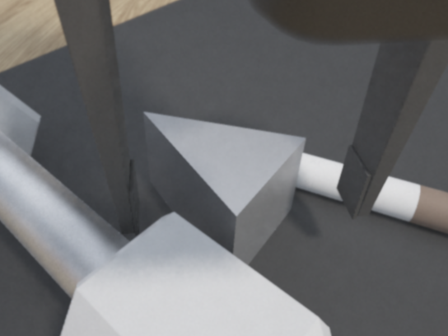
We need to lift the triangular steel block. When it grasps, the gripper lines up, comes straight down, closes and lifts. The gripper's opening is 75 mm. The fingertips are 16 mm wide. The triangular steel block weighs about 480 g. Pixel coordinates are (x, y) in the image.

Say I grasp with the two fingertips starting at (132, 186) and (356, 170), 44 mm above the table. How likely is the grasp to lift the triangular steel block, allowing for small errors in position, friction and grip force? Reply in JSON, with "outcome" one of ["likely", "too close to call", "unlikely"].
{"outcome": "unlikely"}
